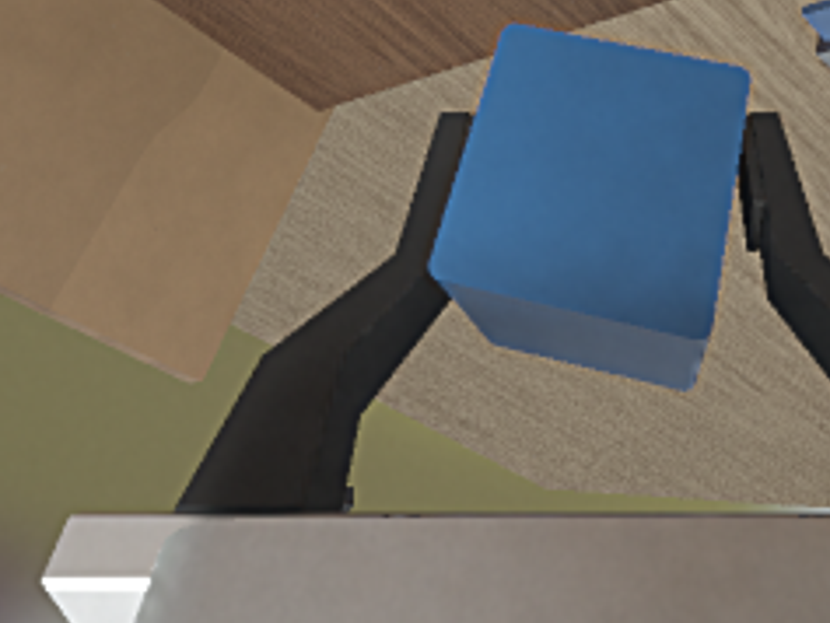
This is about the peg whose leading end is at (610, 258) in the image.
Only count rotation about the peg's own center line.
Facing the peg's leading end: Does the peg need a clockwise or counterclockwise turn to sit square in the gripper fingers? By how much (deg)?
clockwise, 13°
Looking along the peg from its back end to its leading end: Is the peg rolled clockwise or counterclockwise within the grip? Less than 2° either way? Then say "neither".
clockwise
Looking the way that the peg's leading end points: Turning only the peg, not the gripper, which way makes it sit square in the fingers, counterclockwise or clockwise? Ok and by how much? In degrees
counterclockwise, 13°
